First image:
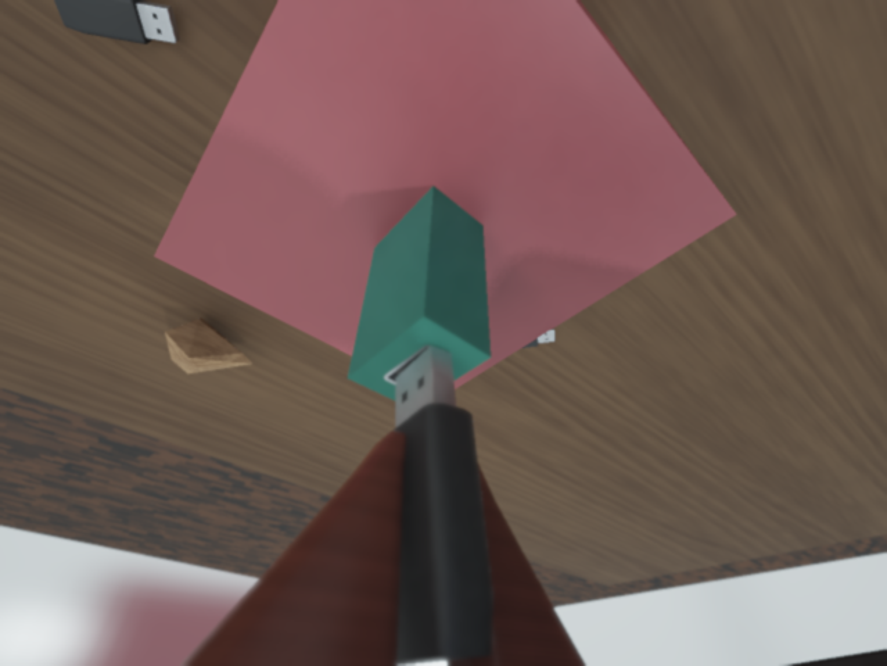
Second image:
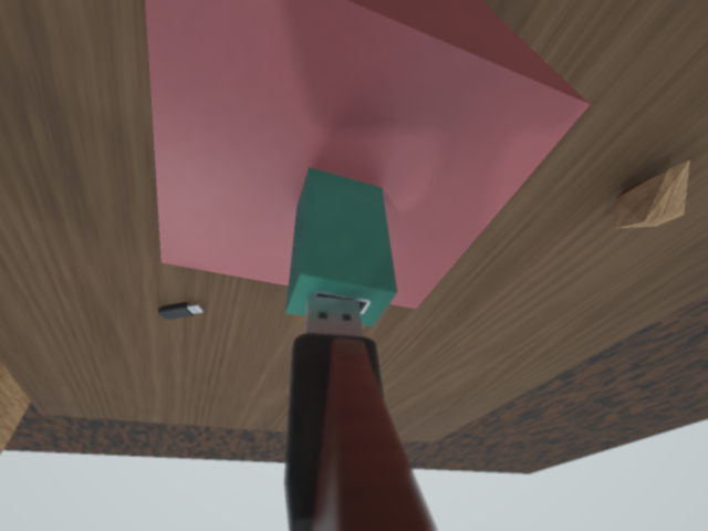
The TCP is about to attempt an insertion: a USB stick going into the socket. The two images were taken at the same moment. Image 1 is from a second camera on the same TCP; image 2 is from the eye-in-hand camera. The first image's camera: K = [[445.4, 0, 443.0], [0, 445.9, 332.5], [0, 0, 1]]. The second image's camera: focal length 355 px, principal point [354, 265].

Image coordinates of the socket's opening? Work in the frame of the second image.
[340, 303]
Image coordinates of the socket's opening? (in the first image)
[416, 368]
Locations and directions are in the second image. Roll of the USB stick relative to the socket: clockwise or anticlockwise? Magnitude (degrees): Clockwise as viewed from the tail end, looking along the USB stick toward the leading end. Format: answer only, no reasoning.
anticlockwise, 6.8°
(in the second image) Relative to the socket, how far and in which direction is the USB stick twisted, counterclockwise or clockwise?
It's twisted 6.8° counterclockwise.
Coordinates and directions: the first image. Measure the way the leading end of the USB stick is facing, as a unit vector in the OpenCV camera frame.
[-0.07, -0.79, 0.61]
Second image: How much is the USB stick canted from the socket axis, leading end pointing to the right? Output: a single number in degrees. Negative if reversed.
-2.0
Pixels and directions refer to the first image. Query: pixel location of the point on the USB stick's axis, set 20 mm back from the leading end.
[427, 475]
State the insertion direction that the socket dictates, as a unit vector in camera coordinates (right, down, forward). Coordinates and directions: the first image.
[0.02, -0.75, 0.67]
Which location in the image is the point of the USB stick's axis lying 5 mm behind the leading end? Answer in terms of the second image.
[333, 320]
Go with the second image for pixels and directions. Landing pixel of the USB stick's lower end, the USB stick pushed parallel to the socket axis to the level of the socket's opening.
[332, 302]
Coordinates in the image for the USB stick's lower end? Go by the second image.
[332, 303]
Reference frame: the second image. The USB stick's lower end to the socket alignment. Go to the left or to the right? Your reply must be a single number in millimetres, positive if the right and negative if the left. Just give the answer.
1.9
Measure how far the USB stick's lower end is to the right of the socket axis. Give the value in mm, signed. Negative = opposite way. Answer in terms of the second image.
-1.9
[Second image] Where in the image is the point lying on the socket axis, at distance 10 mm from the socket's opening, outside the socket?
[340, 340]
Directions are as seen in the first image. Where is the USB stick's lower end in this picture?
[422, 365]
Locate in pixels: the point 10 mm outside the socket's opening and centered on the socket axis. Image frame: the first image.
[412, 415]
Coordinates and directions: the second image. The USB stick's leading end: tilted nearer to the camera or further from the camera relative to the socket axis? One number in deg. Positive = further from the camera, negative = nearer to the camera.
6.6
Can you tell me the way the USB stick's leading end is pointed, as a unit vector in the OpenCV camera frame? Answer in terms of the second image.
[-0.08, -0.67, 0.74]
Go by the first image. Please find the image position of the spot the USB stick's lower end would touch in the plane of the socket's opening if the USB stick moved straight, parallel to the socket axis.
[422, 363]
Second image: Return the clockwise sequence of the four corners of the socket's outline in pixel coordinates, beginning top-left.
[317, 292], [368, 301], [361, 312], [312, 304]
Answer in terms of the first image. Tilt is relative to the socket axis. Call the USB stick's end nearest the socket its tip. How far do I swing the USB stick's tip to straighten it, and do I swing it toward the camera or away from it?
4.0°, away from the camera
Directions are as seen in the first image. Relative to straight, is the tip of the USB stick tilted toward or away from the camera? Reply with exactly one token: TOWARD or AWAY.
TOWARD
